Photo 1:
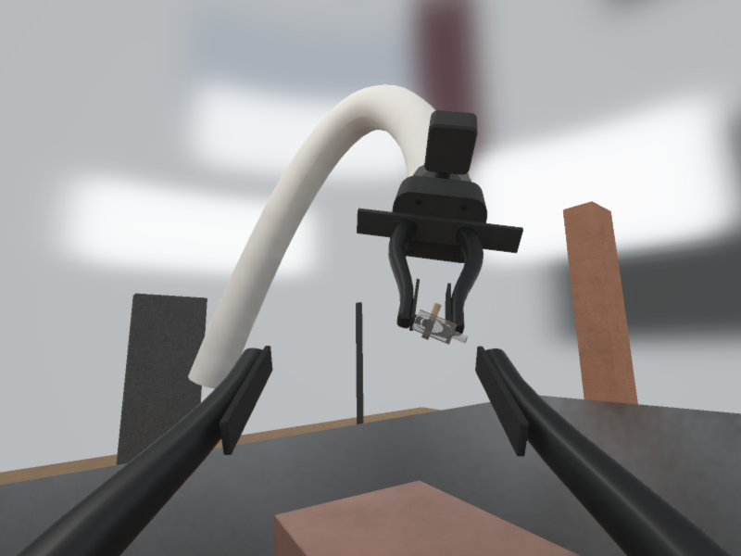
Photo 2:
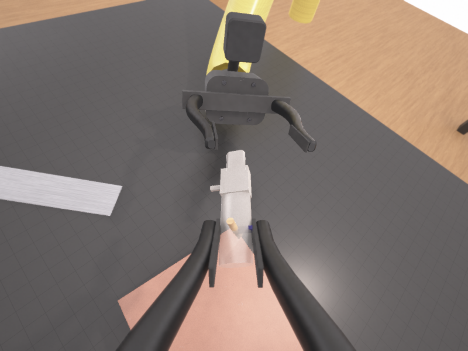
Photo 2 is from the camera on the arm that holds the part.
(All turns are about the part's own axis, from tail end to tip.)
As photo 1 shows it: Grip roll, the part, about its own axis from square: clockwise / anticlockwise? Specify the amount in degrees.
Clockwise, 14 deg
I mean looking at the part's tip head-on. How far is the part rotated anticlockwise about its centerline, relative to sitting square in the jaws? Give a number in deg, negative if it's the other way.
-14
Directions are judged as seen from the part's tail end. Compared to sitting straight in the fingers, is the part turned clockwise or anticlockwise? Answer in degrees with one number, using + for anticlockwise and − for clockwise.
14
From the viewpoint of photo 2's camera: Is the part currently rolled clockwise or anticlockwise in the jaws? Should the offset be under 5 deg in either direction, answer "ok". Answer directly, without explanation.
Anticlockwise
